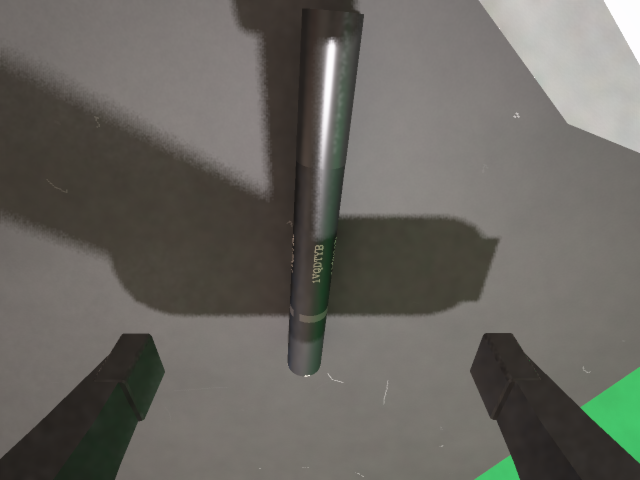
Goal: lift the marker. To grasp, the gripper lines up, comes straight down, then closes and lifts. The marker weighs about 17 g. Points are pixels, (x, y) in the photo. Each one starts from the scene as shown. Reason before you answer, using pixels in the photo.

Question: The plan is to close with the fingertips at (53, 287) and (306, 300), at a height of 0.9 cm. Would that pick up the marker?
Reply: Way in: a finger hits the marker at (310, 296).
Answer: No.

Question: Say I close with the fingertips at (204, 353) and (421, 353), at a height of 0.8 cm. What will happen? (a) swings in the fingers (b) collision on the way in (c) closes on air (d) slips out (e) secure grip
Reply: Way in: clear.
The fingers overlap it by 0.8 cm from their tips.
Width at the pads: 1.6 cm
Once gripped, the pads press on it about 5° from head-on.
Weight: about 17 g
Center of mass: (314, 237), 6.5 cm horizontally from the middle of where it's gripped
The pads can hold that.
Answer: e

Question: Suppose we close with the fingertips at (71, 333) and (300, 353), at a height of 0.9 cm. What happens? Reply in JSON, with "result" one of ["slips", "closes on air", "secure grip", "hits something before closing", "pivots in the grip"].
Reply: Way in: a finger hits the marker at (303, 376).
Answer: {"result": "hits something before closing"}
